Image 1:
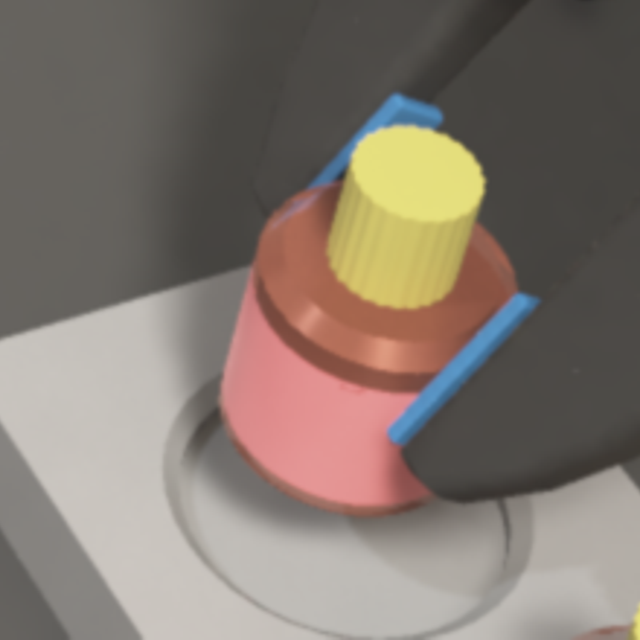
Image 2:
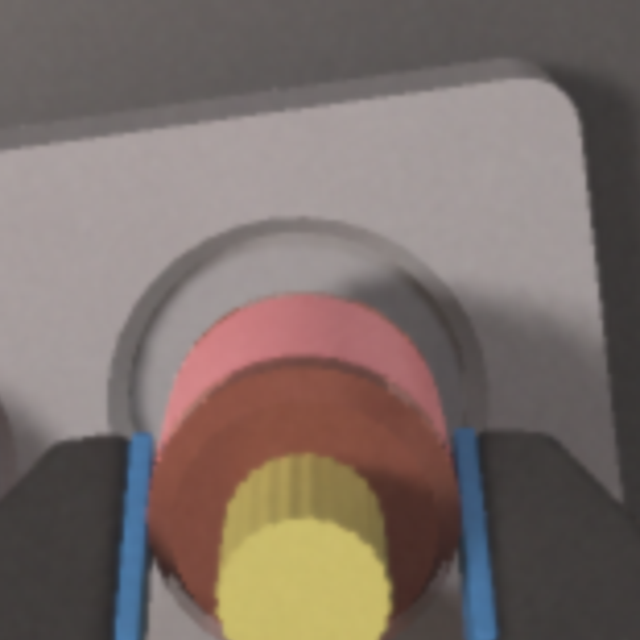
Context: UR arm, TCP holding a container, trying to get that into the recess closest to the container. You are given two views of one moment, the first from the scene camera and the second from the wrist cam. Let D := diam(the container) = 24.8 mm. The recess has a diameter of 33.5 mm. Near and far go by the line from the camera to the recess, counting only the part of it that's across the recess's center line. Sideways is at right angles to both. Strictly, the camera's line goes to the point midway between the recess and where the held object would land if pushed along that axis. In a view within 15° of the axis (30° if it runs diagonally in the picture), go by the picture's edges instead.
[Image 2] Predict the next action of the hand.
It's lined up and straight, so slide it straight in.
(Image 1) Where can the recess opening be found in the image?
(347, 492)
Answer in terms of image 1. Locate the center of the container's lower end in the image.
(340, 431)
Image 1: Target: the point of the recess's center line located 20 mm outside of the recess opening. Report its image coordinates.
(386, 361)
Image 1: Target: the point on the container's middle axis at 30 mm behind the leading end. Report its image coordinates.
(402, 225)
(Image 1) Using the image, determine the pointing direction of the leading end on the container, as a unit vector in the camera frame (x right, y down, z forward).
[-0.05, 0.75, 0.66]
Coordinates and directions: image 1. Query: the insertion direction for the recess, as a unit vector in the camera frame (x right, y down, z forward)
[-0.05, 0.76, 0.65]
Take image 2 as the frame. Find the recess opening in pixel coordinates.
(298, 404)
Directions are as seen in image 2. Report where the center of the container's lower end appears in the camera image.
(304, 414)
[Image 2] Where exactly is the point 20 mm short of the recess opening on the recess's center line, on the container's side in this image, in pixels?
(298, 485)
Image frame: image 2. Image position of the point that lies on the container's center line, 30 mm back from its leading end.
(303, 556)
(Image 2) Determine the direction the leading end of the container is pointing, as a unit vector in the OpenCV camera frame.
[0.00, -0.19, 0.98]
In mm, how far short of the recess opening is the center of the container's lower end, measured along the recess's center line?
9 mm
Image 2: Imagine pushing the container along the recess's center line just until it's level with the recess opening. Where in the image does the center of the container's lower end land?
(304, 380)
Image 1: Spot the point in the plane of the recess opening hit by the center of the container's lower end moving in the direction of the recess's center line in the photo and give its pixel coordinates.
(323, 491)
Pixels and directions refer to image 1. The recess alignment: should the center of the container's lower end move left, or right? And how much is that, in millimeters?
Right, 2 mm
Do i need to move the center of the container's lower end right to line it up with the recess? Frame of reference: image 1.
Yes
